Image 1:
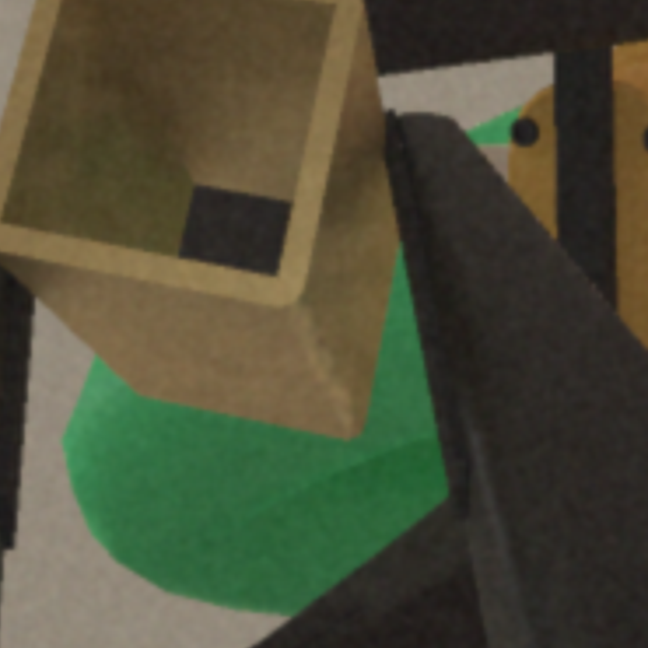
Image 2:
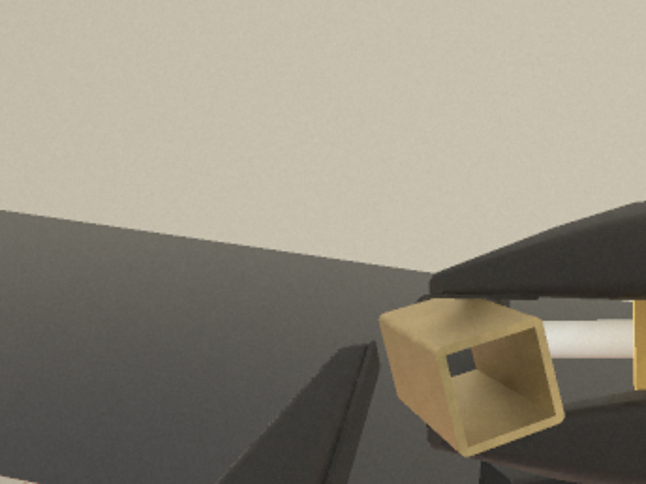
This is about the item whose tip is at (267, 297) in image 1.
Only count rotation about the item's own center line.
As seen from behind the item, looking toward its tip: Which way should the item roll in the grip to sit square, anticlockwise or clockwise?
Anticlockwise

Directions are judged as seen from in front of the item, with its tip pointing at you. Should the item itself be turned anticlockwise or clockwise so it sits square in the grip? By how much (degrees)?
Clockwise, 16 degrees
